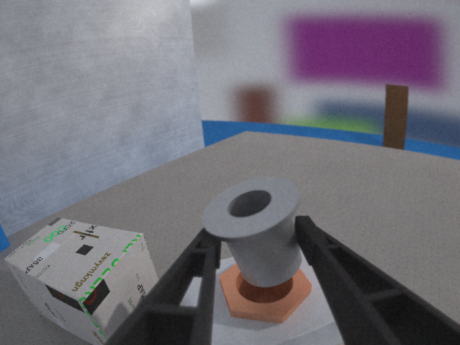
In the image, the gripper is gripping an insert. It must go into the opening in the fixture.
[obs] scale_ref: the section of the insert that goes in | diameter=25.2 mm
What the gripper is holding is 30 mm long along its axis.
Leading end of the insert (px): (270, 262)
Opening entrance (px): (264, 281)
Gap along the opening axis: 14.3 mm
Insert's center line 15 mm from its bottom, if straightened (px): (271, 232)
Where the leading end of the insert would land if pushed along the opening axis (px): (270, 285)
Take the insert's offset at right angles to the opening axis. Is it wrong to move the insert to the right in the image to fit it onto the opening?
Yes
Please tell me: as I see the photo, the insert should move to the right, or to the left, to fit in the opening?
To the left
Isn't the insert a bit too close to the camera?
Yes
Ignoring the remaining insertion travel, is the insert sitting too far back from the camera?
No.
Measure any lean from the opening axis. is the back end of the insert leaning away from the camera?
no
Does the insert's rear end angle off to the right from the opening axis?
No
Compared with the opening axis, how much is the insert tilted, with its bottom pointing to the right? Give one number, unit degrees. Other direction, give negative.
14
